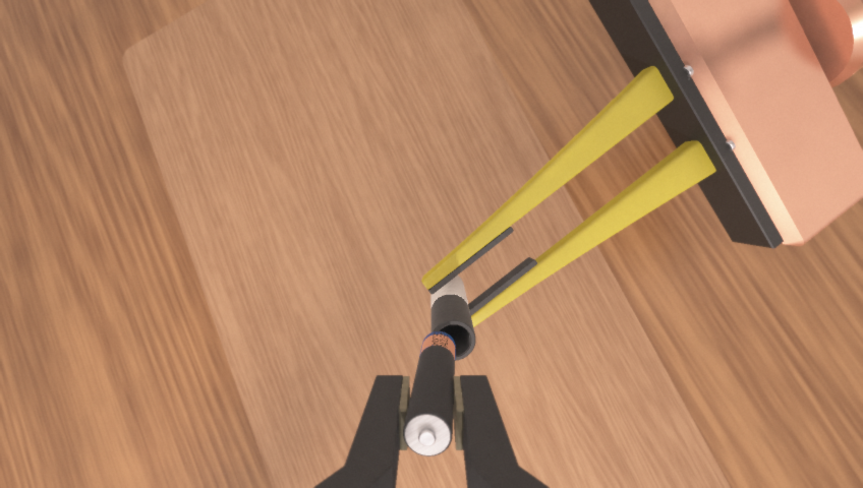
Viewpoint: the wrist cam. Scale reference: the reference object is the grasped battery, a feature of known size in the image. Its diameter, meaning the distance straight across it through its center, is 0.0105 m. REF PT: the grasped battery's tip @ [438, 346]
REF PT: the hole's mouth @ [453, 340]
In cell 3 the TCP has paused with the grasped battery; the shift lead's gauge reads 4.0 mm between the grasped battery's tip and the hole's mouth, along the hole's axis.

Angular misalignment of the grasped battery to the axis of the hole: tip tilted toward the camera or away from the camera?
Away
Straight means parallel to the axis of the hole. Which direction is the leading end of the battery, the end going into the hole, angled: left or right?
right
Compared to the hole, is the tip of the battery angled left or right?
Right.
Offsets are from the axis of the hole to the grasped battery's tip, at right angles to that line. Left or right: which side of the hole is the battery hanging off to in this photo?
left
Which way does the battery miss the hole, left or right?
left
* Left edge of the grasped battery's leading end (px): [422, 347]
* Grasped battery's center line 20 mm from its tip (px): [434, 378]
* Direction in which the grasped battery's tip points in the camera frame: [0.07, -0.18, 0.98]
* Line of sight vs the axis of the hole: 27°
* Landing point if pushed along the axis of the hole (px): [438, 340]
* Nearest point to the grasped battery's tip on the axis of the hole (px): [454, 346]
